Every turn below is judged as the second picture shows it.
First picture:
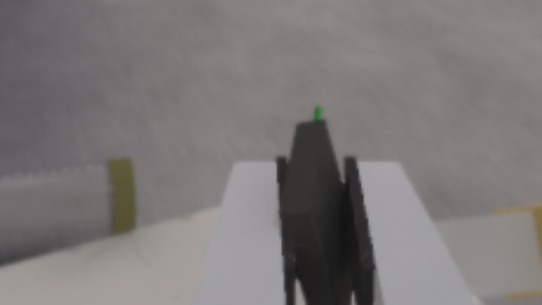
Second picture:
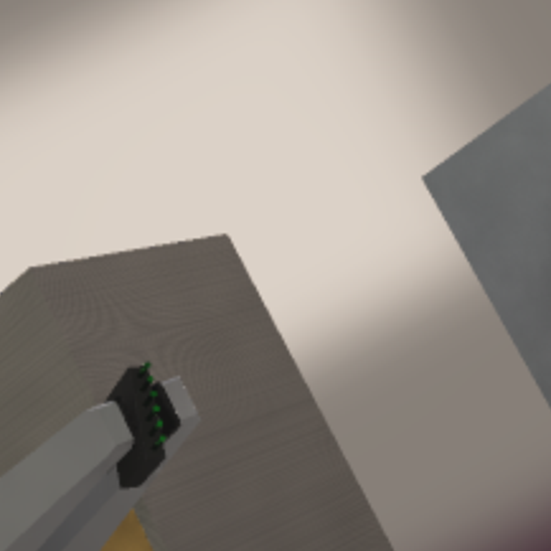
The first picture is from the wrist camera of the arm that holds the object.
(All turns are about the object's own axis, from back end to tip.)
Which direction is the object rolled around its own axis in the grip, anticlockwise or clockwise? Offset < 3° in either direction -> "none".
clockwise
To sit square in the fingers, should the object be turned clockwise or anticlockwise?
anticlockwise
